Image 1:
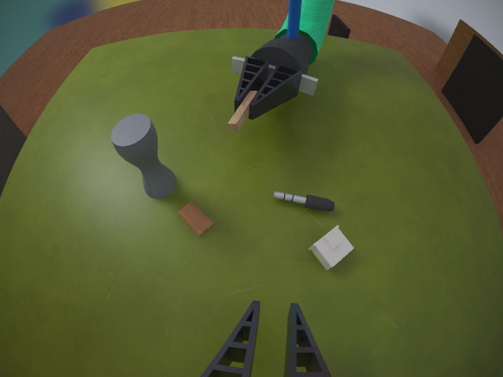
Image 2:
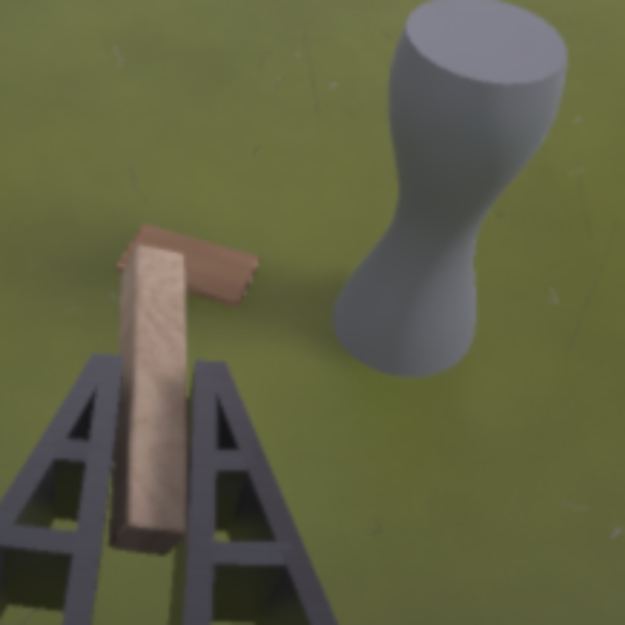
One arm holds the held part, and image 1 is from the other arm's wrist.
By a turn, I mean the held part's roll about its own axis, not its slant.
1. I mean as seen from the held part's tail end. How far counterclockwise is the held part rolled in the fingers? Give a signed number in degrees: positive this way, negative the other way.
-15

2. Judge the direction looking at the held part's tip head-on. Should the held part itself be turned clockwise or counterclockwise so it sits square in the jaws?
Clockwise

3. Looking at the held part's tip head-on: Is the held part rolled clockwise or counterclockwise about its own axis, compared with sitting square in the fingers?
Counterclockwise
